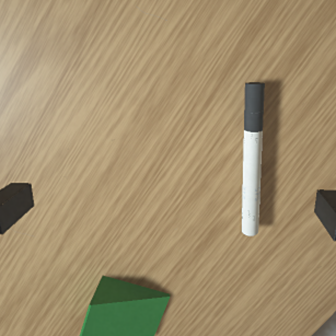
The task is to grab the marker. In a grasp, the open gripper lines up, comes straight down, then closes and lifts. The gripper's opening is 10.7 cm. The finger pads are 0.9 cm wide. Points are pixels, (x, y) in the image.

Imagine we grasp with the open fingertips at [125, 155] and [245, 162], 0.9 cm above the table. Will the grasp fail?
Yes.
